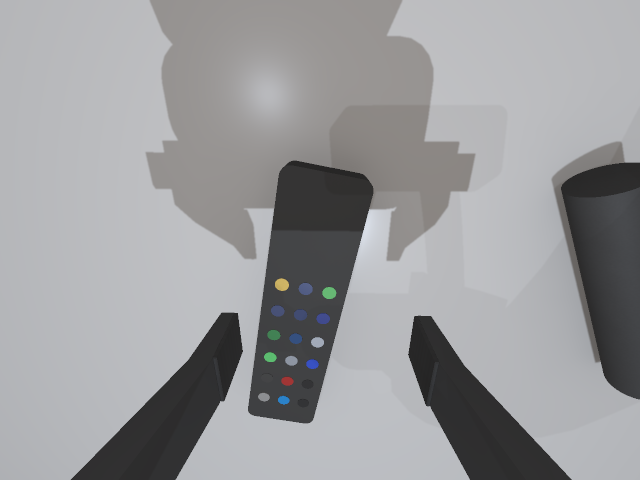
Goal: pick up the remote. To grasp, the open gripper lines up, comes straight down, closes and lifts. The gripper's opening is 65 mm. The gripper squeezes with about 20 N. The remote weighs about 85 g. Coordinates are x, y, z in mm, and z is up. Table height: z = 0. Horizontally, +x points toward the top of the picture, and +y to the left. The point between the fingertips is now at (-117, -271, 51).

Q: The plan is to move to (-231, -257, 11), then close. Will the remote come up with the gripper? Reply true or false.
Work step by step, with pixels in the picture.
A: Open fingertips: (255, 426) and (351, 429)
Their height above the table: 11 mm
Way in: clear.
Between the pads: nothing. They close 4 mm to the side of it.
Answer: false

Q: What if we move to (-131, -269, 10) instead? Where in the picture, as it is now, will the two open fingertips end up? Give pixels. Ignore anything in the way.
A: (261, 300) and (383, 302)

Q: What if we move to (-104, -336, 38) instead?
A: (405, 287) and (568, 290)

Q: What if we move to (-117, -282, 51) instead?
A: (268, 333) and (439, 336)

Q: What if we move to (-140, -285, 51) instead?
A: (281, 378) and (439, 381)
